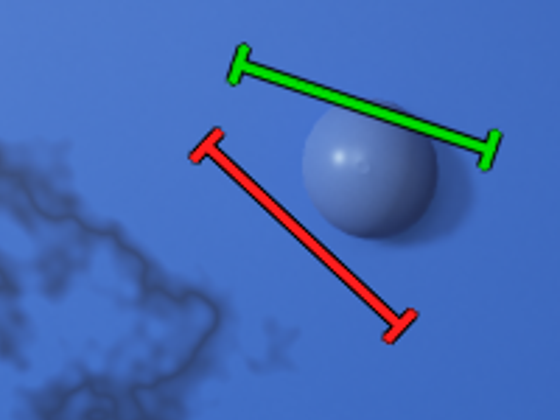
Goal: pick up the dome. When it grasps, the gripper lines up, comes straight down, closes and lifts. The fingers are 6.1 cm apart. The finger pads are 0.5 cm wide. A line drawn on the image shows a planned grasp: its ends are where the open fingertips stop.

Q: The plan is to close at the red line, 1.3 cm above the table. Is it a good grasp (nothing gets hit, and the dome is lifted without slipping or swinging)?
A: No.
